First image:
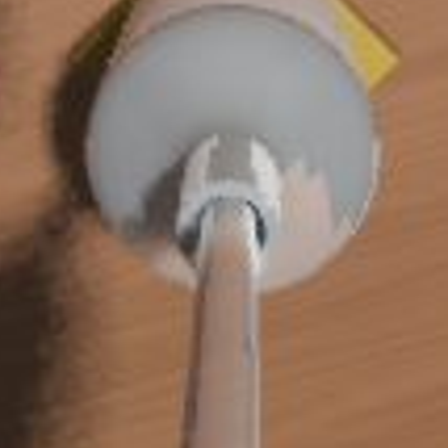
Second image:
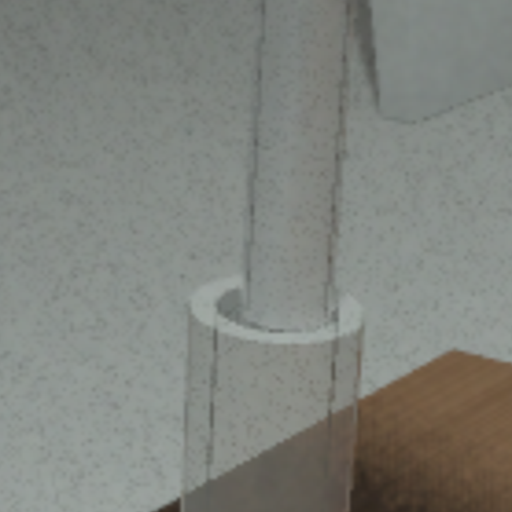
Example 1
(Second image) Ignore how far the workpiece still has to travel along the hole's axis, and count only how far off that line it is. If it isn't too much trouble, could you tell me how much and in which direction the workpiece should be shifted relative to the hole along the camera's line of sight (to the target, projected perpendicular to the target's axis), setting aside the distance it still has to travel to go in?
1.4 mm away from the camera

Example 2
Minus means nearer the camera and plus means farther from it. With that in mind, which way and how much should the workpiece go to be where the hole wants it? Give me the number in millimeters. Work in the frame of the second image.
+1.4 mm

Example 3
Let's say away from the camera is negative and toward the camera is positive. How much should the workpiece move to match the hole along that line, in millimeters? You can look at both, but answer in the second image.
-1.4 mm

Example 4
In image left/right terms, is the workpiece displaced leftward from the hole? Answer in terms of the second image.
No
